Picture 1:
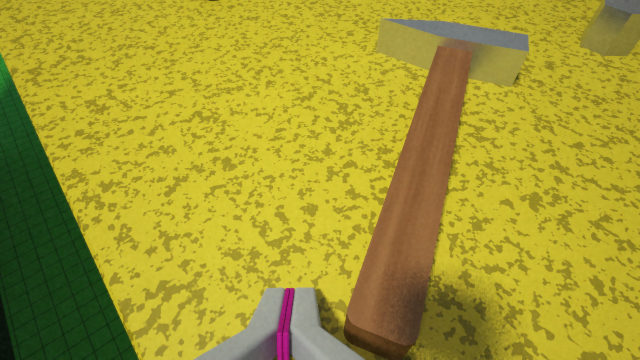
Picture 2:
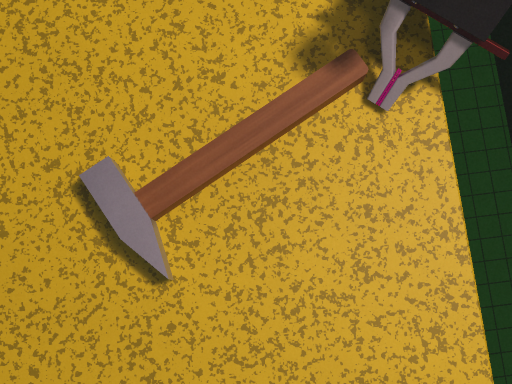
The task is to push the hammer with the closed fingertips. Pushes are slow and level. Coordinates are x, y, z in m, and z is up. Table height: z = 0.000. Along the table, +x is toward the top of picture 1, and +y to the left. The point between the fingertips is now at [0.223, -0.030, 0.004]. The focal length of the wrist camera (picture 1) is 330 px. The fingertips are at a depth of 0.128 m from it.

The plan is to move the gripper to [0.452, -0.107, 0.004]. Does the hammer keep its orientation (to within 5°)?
No.
